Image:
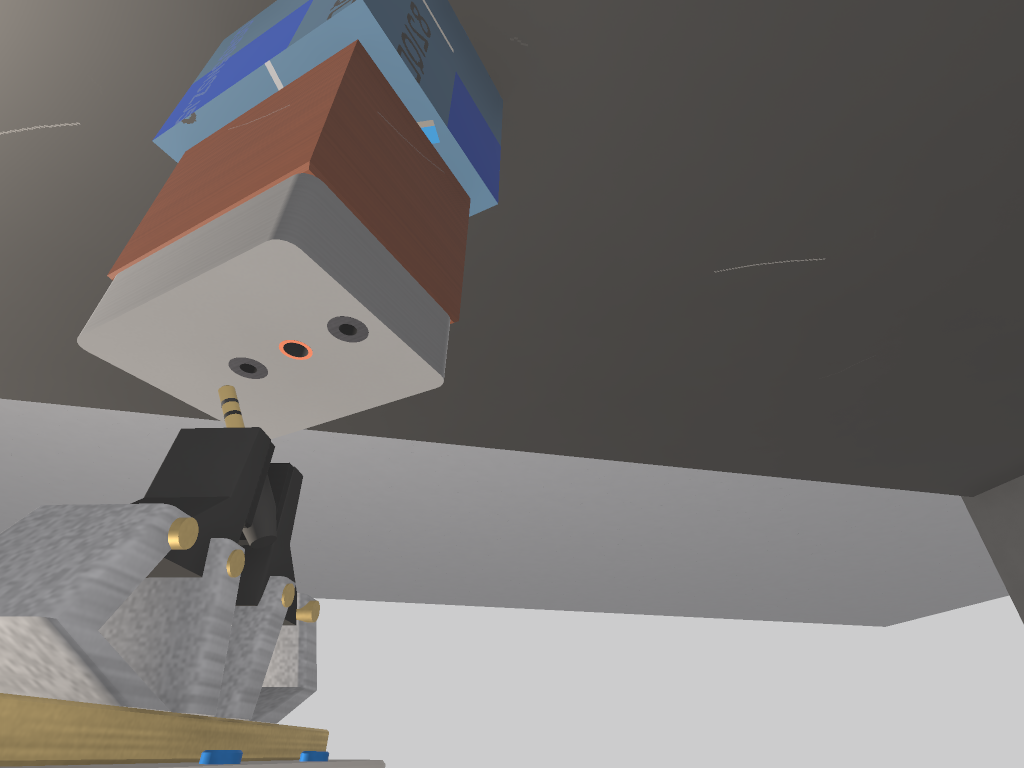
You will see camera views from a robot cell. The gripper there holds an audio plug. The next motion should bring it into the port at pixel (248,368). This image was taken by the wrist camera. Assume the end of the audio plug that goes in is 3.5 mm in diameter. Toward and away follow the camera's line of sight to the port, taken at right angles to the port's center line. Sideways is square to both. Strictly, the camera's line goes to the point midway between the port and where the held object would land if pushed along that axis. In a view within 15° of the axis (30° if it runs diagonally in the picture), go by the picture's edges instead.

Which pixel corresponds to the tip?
(226, 388)
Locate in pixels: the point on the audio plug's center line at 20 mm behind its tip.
(243, 460)
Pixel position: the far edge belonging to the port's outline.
(246, 372)
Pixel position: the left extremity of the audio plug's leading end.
(220, 388)
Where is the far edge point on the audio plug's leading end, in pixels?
(225, 391)
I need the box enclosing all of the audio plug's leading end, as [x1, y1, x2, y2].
[220, 385, 232, 391]
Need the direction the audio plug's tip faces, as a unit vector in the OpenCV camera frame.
[-0.45, -0.76, 0.47]
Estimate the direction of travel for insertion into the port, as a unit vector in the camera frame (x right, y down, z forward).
[0.00, -0.82, 0.57]
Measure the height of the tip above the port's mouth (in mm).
12
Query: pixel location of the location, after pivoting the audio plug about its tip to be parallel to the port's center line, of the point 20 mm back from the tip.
(195, 468)
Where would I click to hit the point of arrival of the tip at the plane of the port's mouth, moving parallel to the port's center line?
(242, 347)
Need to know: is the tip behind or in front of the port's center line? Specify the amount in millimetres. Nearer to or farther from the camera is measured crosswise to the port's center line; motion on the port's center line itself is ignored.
8 mm in front
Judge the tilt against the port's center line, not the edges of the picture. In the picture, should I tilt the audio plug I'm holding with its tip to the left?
No
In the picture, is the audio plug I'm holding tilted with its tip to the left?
Yes
